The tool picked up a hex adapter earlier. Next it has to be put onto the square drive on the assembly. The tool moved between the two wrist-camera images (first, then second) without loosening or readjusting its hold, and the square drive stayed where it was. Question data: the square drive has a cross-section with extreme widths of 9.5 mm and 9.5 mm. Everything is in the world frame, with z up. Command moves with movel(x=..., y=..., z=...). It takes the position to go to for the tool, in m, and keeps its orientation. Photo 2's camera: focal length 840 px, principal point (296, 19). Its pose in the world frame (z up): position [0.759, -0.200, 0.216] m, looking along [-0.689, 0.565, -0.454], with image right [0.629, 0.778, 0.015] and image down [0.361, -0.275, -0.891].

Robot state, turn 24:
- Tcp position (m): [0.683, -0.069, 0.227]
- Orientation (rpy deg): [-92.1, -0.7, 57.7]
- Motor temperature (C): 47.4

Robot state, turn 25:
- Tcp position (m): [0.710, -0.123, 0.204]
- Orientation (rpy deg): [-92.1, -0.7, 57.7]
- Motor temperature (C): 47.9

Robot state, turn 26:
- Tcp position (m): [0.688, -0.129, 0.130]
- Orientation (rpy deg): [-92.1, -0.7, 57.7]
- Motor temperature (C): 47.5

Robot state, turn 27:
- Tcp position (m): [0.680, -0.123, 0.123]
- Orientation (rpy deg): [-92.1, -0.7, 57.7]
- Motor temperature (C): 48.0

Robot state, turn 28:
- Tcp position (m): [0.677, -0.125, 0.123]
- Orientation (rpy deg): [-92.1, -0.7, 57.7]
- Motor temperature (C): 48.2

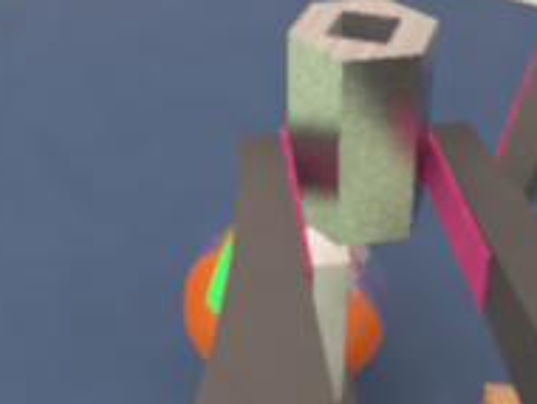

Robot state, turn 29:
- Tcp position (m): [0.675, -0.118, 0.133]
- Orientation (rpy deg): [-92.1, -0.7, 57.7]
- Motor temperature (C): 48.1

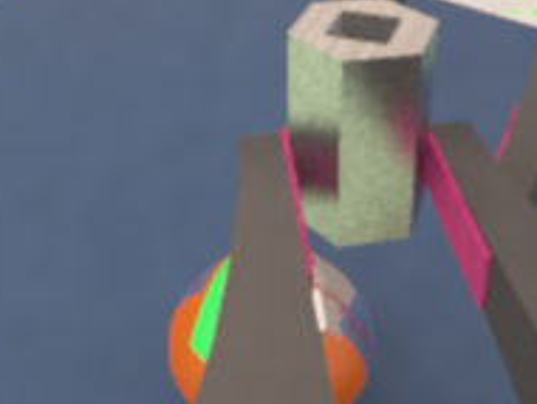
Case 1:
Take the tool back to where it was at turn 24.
movel(x=0.683, y=-0.069, z=0.227)
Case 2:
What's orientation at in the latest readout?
[-92.1, -0.7, 57.7]
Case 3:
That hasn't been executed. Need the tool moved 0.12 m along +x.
movel(x=0.795, y=-0.118, z=0.133)
